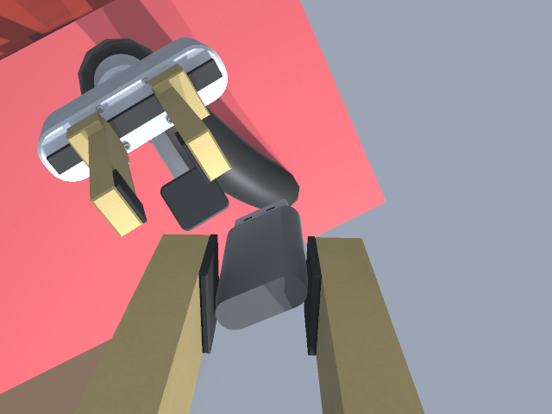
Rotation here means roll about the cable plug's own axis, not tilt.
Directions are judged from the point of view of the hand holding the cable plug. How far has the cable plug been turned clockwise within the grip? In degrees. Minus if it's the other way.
-27
